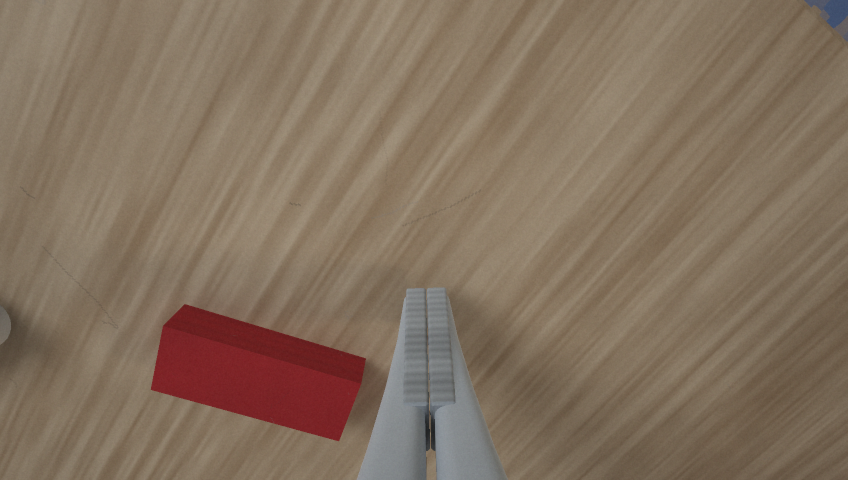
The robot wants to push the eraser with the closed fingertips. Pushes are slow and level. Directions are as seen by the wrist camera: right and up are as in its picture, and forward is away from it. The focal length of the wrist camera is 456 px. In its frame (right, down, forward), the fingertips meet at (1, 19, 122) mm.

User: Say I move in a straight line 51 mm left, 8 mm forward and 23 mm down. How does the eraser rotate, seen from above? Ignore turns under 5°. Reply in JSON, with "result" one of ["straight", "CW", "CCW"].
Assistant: {"result": "CW"}
